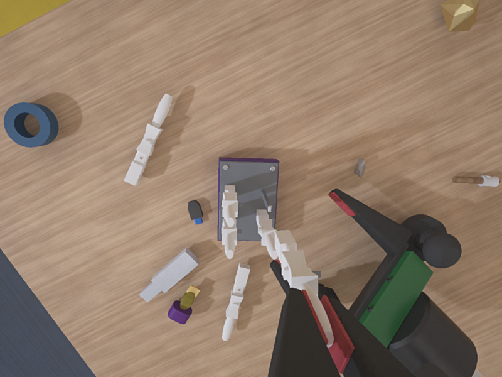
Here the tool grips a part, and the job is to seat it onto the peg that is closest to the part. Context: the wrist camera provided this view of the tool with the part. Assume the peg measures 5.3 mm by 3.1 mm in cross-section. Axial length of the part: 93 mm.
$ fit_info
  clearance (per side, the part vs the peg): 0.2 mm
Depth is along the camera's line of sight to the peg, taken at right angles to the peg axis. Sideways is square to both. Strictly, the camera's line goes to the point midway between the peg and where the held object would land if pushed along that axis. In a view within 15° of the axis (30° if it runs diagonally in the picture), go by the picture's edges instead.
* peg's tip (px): (270, 209)
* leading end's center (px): (282, 238)
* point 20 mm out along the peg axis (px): (273, 217)
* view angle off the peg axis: 19°
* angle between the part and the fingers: 0°
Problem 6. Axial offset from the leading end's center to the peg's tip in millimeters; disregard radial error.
Unclear at this size: probably 44 to 71 mm. A closer look would help.
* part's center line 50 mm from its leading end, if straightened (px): (299, 278)
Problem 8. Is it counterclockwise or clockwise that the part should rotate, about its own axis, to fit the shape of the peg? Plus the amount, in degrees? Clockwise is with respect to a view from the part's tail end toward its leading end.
clockwise, 4°
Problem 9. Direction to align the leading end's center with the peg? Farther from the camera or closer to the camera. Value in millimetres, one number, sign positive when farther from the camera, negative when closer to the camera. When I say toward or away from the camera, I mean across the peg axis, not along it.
-2.6
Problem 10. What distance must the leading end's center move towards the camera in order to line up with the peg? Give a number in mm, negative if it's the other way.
+2.6
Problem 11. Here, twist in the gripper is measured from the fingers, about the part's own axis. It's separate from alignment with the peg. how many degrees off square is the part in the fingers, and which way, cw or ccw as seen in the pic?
21° ccw
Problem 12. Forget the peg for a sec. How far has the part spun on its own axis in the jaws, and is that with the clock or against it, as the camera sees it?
21 degrees against the clock
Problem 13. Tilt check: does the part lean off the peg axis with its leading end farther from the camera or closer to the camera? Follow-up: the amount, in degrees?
0°
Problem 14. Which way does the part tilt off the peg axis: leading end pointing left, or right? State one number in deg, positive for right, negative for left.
0
